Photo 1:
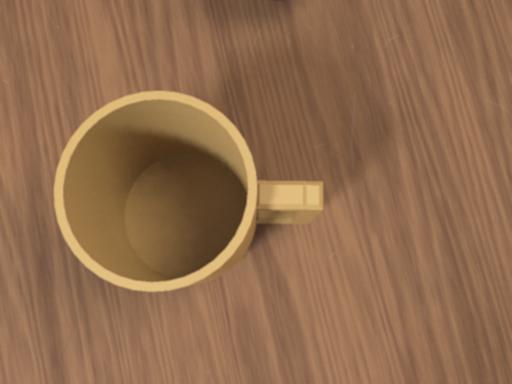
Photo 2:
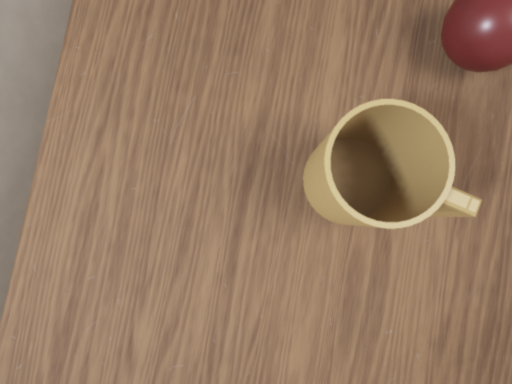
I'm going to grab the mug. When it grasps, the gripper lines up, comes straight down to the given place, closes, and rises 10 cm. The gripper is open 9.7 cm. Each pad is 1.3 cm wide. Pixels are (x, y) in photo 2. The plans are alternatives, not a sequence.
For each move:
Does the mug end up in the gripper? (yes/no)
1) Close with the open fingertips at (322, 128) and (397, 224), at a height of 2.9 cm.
yes
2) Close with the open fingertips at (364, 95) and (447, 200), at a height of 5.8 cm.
no
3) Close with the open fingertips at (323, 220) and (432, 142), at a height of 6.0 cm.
yes
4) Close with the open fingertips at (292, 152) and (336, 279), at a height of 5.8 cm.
no
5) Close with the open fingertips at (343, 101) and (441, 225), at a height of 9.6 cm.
yes
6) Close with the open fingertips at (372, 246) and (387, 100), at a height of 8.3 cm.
yes
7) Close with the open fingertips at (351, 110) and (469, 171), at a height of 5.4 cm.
no
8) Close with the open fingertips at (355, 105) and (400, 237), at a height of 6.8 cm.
yes
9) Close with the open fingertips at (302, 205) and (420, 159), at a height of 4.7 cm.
yes
